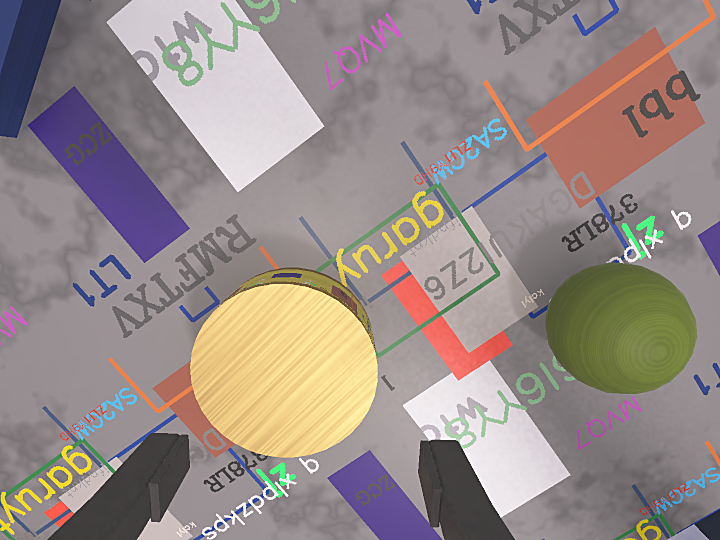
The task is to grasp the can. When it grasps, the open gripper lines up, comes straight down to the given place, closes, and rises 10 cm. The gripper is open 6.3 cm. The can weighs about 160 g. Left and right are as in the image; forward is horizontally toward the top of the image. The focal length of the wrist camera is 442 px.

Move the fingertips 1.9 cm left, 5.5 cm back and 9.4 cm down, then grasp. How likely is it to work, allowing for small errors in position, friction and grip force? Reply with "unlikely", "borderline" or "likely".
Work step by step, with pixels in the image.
Open fingertips: (226, 434) and (350, 437)
Their height above the table: 2.0 cm
Way in: clear.
The fingers overlap it by 1.5 cm from their tips.
They meet a corner or a slope.
That's too steep for friction to hold.
Answer: unlikely

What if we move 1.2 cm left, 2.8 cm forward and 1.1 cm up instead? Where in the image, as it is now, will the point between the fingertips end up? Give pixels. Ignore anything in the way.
(246, 378)

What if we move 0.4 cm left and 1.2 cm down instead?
(296, 428)

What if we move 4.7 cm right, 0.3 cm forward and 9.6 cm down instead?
(421, 325)

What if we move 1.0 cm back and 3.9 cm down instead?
(316, 411)

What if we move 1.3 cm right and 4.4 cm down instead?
(352, 380)

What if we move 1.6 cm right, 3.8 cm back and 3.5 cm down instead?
(361, 485)

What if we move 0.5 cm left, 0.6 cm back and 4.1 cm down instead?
(303, 398)

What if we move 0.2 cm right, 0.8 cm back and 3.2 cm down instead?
(321, 417)
